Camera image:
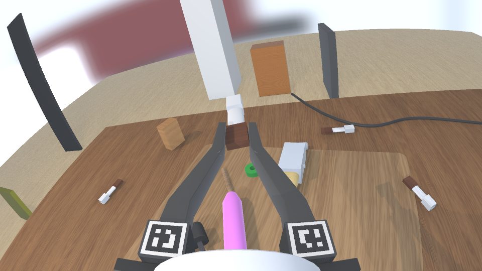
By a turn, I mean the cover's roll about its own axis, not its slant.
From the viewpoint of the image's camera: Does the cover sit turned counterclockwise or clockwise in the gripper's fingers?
Counterclockwise
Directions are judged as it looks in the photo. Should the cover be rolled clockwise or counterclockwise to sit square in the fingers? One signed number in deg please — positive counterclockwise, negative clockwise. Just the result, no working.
-13
